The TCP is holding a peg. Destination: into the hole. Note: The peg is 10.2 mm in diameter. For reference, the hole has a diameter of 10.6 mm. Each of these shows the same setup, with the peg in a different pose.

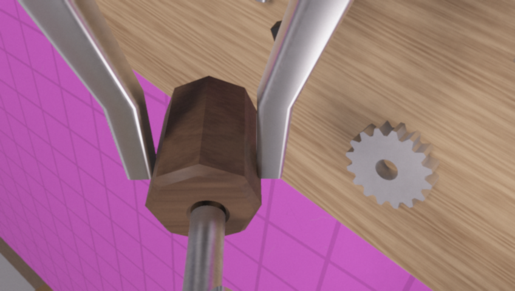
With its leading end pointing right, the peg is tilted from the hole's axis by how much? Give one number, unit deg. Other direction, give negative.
0

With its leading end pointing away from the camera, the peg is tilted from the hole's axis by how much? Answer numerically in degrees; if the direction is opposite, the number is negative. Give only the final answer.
0

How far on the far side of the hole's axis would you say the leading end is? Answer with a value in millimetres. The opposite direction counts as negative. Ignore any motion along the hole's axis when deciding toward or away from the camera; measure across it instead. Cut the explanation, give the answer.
0.1
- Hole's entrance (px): (208, 214)

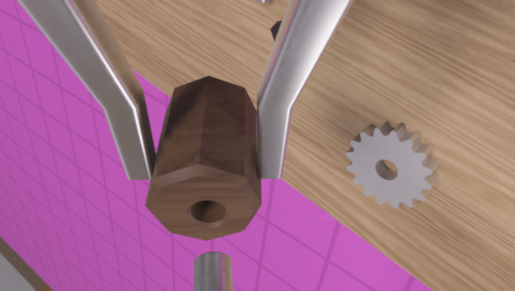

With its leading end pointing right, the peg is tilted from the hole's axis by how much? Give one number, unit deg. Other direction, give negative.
-4

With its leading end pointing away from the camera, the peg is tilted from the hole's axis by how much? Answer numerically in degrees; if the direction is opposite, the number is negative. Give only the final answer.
-4

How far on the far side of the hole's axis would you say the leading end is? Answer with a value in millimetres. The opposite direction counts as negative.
-1.1
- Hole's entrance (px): (208, 214)

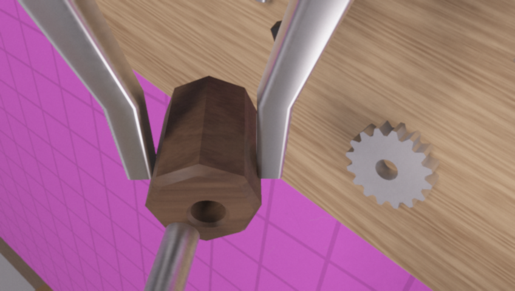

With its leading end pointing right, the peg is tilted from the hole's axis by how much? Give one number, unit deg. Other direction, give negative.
8

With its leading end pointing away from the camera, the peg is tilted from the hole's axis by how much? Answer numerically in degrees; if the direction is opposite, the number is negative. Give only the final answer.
2

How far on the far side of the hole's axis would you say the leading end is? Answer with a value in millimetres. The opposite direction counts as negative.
2.9
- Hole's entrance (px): (208, 214)

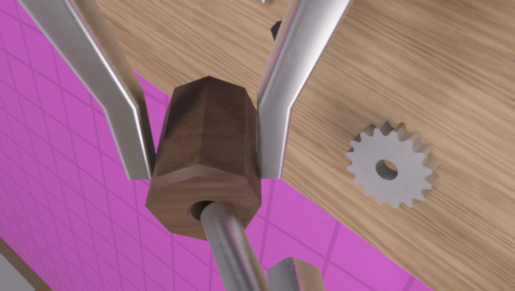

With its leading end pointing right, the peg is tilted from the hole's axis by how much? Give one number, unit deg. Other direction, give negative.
-17

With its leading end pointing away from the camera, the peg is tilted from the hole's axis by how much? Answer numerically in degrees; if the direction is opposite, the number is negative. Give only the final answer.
13

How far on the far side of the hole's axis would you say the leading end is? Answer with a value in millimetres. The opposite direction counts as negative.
-2.7
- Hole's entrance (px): (208, 214)

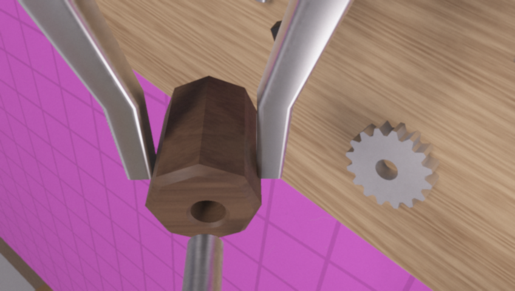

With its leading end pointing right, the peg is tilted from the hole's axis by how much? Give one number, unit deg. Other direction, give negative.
0

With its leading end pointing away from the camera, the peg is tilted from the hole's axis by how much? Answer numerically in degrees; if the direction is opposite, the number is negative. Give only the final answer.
0

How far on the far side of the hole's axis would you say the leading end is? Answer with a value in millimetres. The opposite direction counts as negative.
0.0
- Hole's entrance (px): (208, 214)

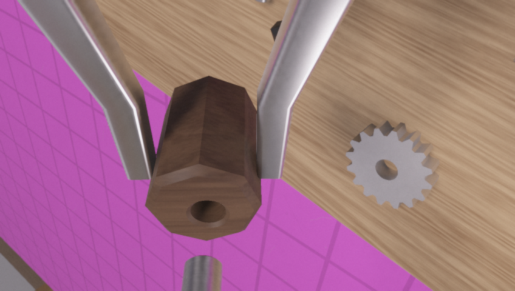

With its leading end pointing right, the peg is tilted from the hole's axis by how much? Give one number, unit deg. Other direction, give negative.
0

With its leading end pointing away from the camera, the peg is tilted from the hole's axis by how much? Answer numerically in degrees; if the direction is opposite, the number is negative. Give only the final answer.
0

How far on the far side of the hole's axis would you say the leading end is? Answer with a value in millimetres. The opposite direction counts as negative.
0.1
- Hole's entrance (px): (208, 214)

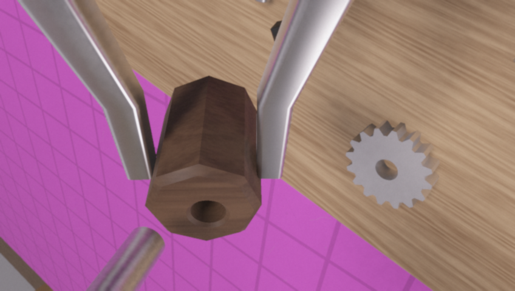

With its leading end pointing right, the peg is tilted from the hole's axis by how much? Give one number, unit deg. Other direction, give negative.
17

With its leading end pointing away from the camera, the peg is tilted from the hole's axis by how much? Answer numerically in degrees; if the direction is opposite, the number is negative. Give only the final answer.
12
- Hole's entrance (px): (208, 214)
